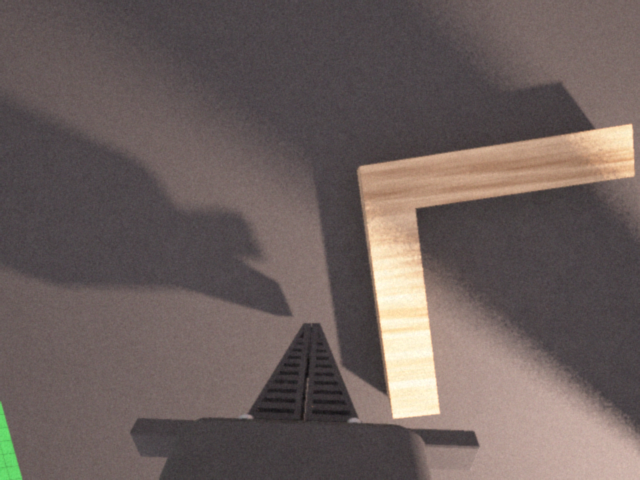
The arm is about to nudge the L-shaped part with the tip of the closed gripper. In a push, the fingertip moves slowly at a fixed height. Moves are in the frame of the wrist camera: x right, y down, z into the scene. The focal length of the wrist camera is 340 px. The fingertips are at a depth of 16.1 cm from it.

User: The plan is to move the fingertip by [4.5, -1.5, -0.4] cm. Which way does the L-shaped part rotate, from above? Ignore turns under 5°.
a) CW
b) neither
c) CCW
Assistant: c

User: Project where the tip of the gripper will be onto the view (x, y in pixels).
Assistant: [410, 301]
